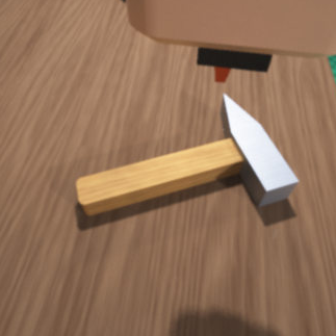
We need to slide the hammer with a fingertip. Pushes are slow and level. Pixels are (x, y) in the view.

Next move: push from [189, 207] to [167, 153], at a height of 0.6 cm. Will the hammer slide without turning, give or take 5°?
No

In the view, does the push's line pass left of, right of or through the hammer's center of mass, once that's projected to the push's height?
Left of it

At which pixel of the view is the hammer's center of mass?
[245, 154]
